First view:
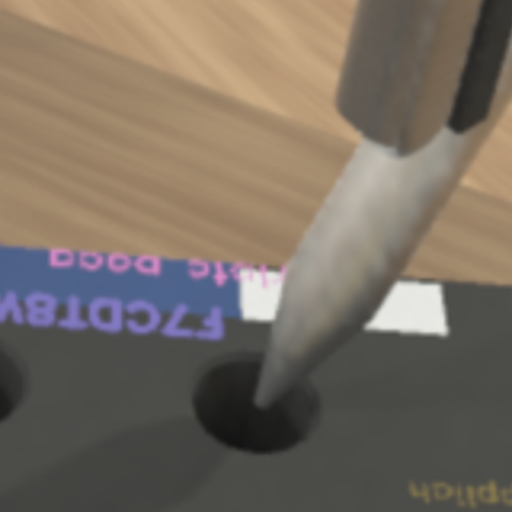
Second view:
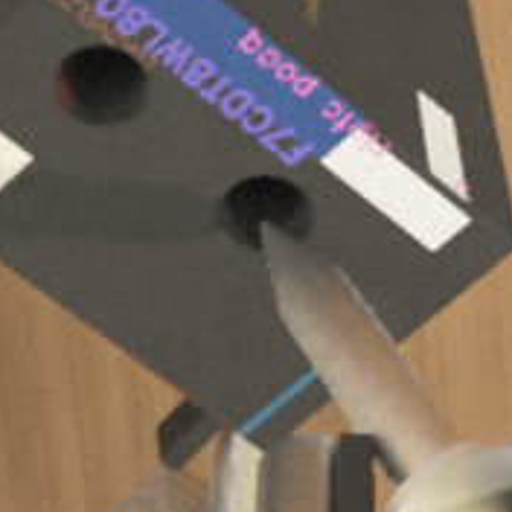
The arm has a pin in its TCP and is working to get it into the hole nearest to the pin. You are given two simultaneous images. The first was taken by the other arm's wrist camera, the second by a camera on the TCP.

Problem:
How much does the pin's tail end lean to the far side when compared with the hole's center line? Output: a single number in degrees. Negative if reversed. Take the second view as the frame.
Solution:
6
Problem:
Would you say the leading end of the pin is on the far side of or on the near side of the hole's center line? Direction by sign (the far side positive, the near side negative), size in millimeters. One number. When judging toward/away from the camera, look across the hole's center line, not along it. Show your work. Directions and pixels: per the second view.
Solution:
The second view: tip at x=264, y=224, hole at x=264, y=216
The first view: tip at x=261, y=403, hole at x=253, y=401
Let g be the gap along the axis, d the offset away from the second view's camera, and s the offset to the right in the second view
s ≈ 0.0 mm
In the second view it looks 0.6 mm out along the axis: 0.59 g + 0.81 d = 0.6
In the first view it looks 0.0 mm out along the axis: 0.67 g - 0.41 d + 0.61 s = 0.0
Solving: g = 0.3 mm, d = 0.5 mm
So: 0.5
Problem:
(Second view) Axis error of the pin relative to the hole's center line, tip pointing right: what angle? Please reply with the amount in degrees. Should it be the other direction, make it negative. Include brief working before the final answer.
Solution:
Tip at x=264, y=224
20 mm back along its center line: x=399, y=421
If it were straight, that would be at x=269, y=422
The difference has a component of 131.0 px right
At about 16.33 px/mm, that's 131.0 / 16.33 = 8.0 mm
Its tail end leans asin(8.0 / 20) = 24° that way, so its tip points left
So: -24
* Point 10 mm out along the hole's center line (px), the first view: x=280, y=267
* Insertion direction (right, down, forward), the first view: [-0.04, 0.78, 0.63]
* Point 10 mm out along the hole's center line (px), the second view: x=266, y=307
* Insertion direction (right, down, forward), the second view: [-0.02, -0.44, 0.90]
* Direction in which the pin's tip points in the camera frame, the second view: [-0.42, -0.47, 0.77]
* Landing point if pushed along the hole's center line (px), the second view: x=264, y=221
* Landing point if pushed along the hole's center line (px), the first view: x=260, y=407
